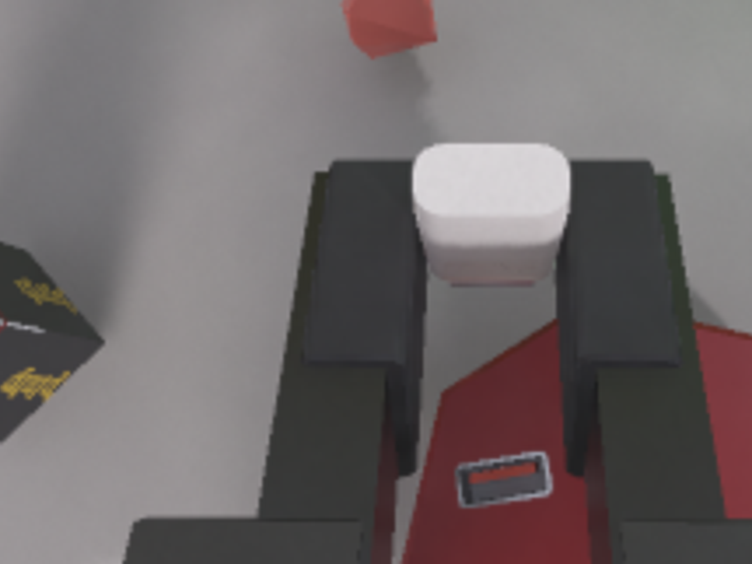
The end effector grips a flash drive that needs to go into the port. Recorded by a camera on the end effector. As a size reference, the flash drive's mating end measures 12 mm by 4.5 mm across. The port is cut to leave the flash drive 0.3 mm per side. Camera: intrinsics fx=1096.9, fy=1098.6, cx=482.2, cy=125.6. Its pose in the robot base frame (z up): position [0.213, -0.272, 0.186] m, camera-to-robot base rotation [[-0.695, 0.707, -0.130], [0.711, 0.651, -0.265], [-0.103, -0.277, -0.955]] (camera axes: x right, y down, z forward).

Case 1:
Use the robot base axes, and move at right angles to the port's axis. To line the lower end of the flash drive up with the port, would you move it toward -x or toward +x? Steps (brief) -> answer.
Move to the right ≈ 0.7 mm, along [-0.70, 0.72, 0.00]
Move toward the bottom of the picture ≈ 28.8 mm, along [0.72, 0.70, 0.00]
x: 0.7 × -0.7 + 28.8 × 0.72 = 20.2 mm
Answer: +x
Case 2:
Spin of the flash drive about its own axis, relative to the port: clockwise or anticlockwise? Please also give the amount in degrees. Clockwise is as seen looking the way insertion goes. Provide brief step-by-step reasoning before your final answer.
Across its leading end, its midline runs from (449, 271) to (533, 272)
Matched to the port, that would run from (450, 278) to (532, 265)
So it's rolled about 9° clockwise
Answer: clockwise, 9 degrees
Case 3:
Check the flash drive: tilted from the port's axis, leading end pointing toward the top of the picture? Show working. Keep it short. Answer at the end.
Leading end at (491, 272)
30 mm back along its center line: (491, 218)
If it were straight, that would be at (467, 233)
The difference has a component of 14.9 px toward the top of the picture
At about 8.38 px/mm, that's 14.9 / 8.38 = 1.8 mm
Its back end leans asin(1.8 / 30) = 3° that way, so its leading end points toward the bottom of the picture
Answer: no
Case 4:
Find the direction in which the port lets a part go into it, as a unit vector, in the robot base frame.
[0.00, 0.00, -1.00]
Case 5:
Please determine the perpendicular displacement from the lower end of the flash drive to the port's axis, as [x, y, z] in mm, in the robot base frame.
[20.1, 20.6, 0.0]
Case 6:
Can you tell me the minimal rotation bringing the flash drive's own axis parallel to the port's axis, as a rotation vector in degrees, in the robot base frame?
[2, 6, 0]
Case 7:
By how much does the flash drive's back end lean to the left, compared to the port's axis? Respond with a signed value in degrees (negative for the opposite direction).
-5
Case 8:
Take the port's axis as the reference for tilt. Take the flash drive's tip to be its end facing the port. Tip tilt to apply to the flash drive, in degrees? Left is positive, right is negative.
-5°
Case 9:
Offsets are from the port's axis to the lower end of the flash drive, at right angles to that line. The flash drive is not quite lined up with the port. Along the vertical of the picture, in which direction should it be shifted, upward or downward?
Downward
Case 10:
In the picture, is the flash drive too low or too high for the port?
It's too high in the picture.
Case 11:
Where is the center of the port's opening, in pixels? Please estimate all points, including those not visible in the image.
(503, 479)
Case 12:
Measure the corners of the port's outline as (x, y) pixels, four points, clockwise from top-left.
(458, 469), (542, 454), (548, 490), (463, 505)
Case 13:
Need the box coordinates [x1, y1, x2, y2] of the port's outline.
[458, 454, 548, 505]
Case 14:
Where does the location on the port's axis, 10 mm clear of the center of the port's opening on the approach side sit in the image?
(497, 482)
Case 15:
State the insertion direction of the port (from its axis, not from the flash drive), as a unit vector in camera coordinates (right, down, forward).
[0.10, 0.28, 0.96]
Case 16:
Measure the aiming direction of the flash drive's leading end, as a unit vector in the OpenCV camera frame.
[0.01, 0.33, 0.94]
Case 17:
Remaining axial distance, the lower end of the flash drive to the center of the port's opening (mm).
Can't tell exactly when looking along the axis: roughly 3 to 21 mm. A look from the side would help.
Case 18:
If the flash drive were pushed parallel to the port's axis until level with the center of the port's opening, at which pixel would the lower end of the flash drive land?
(498, 282)
